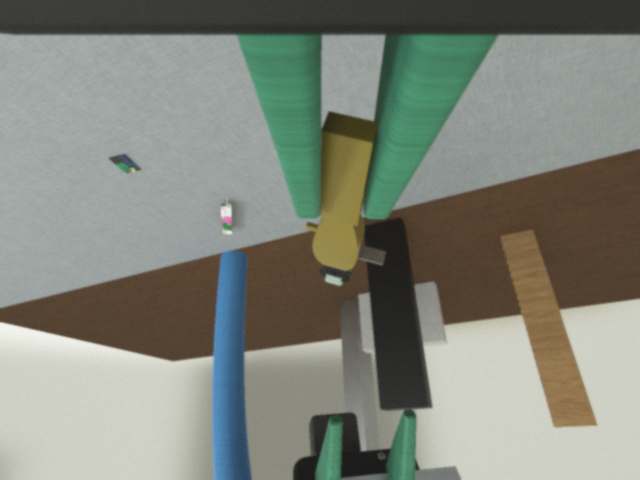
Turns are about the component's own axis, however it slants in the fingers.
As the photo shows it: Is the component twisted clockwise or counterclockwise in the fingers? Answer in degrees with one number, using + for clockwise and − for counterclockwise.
+16.7
